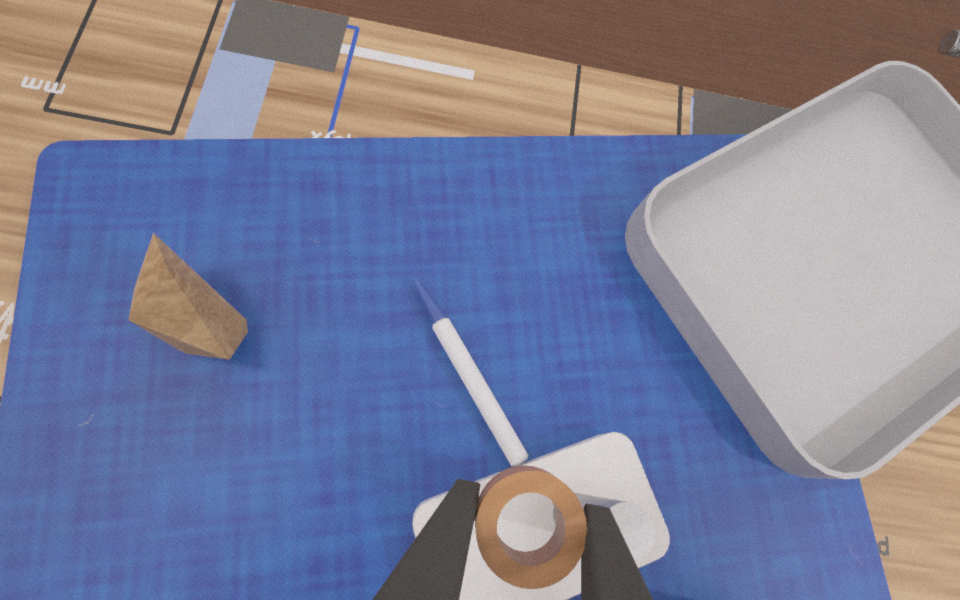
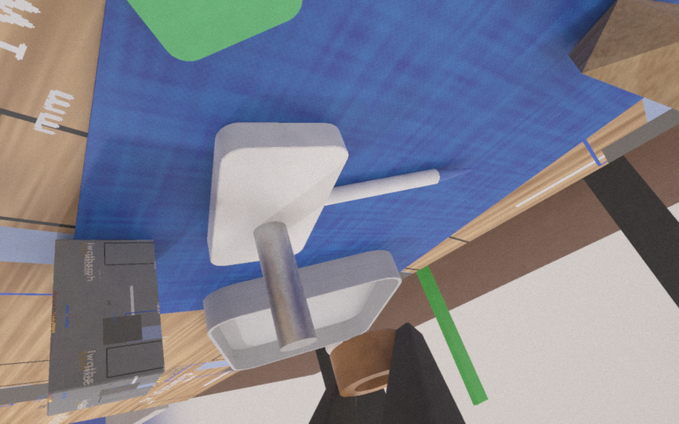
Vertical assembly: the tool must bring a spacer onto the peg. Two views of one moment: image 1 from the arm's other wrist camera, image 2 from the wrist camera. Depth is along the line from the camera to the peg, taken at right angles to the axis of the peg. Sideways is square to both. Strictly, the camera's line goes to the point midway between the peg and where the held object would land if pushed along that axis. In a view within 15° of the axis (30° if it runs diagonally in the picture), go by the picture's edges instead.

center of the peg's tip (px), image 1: (628, 531)
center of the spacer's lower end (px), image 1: (525, 517)
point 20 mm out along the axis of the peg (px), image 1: (656, 540)
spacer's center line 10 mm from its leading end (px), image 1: (529, 525)
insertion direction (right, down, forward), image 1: [-0.12, 0.28, 0.95]
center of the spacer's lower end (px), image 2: (365, 344)
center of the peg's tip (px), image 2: (298, 344)
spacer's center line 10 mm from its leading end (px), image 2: (373, 370)
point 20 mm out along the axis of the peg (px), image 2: (310, 391)
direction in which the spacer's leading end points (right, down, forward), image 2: [-0.28, -0.77, 0.57]
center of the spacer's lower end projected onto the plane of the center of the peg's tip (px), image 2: (354, 314)
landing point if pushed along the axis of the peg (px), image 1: (517, 514)
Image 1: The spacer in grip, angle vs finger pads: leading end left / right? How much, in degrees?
left, 4°
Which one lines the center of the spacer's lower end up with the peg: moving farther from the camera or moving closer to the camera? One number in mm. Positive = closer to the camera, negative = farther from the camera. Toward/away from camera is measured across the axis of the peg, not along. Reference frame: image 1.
-34.4
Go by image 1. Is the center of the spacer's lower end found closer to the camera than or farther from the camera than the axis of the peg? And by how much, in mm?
closer, 34.4 mm
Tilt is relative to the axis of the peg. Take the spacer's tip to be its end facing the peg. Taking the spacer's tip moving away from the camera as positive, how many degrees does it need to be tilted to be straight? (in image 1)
-3°
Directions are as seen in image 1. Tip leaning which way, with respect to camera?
Away from the camera.
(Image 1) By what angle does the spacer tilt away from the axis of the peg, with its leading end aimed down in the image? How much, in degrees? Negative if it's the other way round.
-7
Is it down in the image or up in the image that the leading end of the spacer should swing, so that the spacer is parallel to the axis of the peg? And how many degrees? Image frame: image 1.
down, 7°
